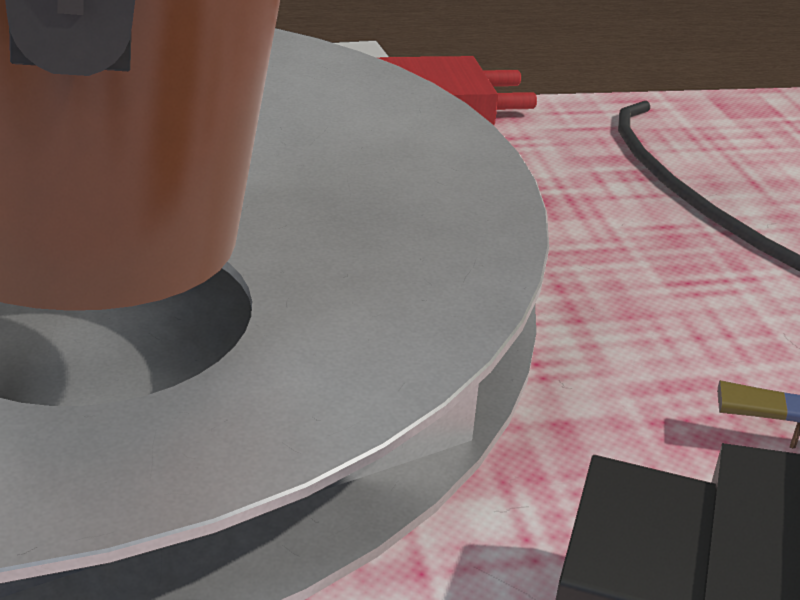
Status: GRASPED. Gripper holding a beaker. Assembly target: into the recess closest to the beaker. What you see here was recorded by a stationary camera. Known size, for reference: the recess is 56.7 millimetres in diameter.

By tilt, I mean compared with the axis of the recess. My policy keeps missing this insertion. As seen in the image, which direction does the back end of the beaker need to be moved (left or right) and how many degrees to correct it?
Left, 6 degrees

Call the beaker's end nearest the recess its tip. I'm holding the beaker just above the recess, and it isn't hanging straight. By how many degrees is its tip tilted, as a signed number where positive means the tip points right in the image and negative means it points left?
-6°

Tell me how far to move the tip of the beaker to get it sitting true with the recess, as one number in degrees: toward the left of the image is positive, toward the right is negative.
-6°

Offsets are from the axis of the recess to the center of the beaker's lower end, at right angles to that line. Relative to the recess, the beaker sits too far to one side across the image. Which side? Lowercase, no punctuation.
left

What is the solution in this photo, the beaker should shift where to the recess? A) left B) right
B
